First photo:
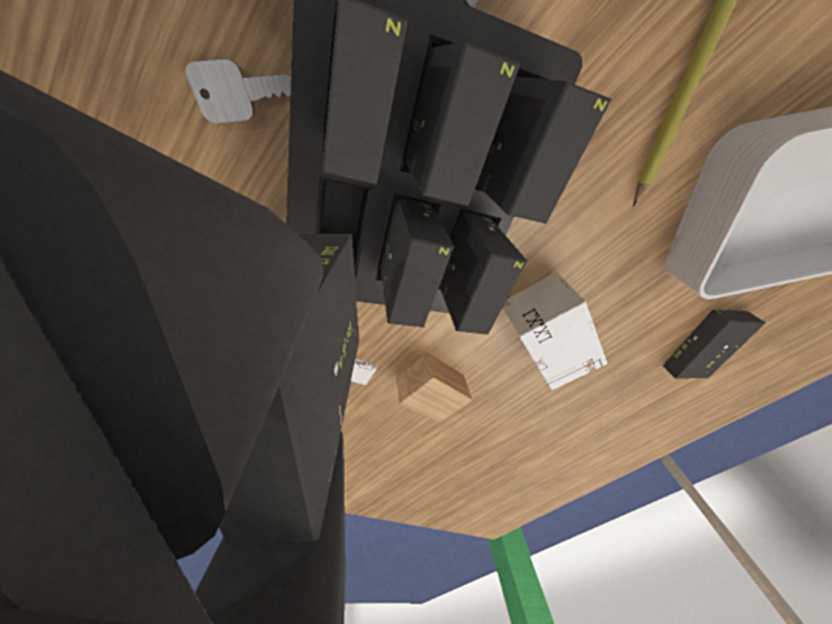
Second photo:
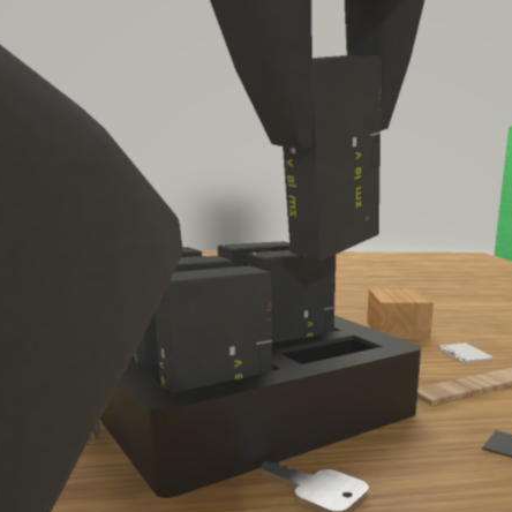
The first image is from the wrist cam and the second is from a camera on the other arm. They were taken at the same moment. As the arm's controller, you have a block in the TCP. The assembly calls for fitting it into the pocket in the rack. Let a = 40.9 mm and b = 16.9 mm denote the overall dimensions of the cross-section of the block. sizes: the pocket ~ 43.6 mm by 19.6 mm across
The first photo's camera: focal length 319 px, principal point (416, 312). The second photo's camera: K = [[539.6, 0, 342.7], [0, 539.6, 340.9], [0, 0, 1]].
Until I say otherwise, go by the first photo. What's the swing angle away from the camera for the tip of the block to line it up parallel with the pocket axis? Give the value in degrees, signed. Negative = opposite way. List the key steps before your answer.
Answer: Tip at (332, 290)
50 mm back along its center line: (290, 377)
If it were straight, that would be at (320, 408)
The difference has a component of 25.0 px closer to the camera
At about 2.81 px/mm, that's 25.0 / 2.81 = 8.9 mm
Its back end leans asin(8.9 / 50) = 10° that way, so its tip points farther from the camera
Answer: -10
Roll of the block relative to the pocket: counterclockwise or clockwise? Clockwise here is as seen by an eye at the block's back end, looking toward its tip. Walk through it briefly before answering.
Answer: Across its tip, its midline runs from (310, 291) to (354, 290)
Matched to the pocket, that would run from (310, 286) to (353, 295)
So it's rolled about 13° counterclockwise
Answer: counterclockwise
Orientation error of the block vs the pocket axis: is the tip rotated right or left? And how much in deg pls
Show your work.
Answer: Tip at (332, 290)
50 mm back along its center line: (290, 377)
If it were straight, that would be at (320, 408)
The difference has a component of 31.6 px left
At about 4.6 px/mm, that's 31.6 / 4.6 = 6.9 mm
Its back end leans asin(6.9 / 50) = 8° that way, so its tip points right
Answer: right, 8 deg
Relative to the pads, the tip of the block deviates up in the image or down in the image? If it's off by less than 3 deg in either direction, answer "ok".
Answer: ok
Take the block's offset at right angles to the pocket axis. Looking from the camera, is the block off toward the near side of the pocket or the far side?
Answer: Far side
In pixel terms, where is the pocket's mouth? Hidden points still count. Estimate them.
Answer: (340, 232)
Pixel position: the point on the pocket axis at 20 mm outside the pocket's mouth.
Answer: (338, 251)
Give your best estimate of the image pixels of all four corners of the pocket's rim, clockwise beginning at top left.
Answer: (323, 180), (368, 191), (354, 274), (315, 268)
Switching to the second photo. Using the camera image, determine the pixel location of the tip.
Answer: (336, 244)
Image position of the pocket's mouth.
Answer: (329, 348)
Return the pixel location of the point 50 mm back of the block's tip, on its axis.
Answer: (333, 123)
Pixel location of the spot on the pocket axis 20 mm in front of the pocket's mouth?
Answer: (331, 306)
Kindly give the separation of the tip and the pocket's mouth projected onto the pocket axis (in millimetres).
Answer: 48.2 mm
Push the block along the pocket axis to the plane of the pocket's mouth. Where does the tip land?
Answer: (333, 348)
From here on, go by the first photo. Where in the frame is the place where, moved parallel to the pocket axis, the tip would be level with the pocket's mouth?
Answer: (338, 234)
